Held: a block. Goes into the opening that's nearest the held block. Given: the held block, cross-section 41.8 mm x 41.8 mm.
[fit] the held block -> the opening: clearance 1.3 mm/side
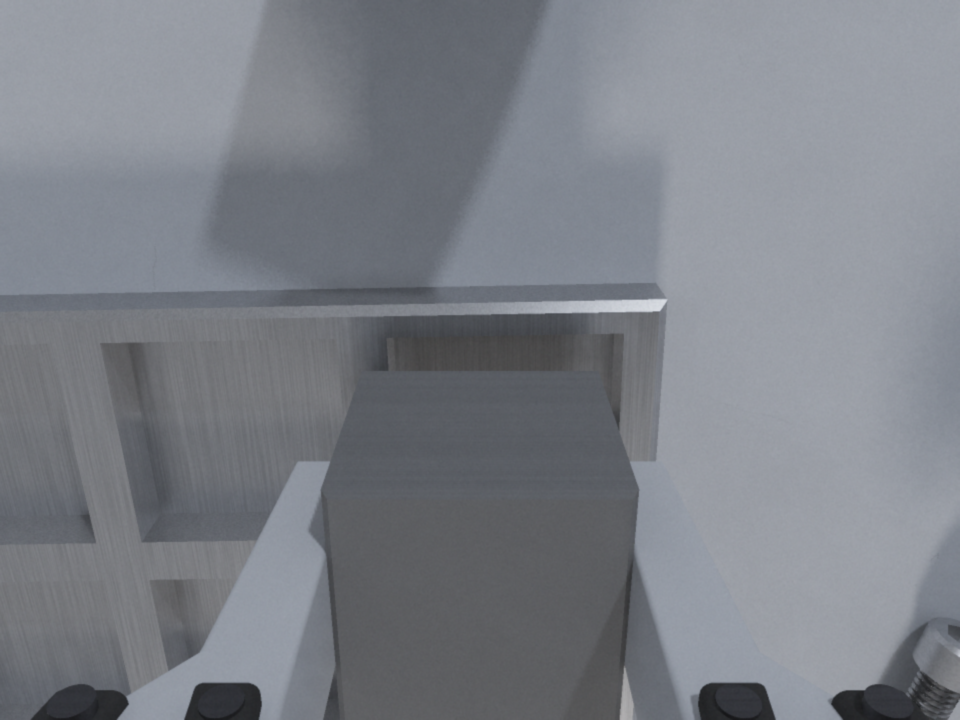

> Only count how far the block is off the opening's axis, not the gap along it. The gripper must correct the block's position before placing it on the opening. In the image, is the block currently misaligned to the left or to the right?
To the left
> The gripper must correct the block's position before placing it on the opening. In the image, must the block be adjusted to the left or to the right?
To the right
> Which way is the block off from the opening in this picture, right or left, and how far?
Left, 5.2 mm
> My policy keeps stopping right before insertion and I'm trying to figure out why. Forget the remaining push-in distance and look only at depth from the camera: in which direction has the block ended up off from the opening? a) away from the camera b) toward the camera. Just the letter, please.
a
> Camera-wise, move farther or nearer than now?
Nearer
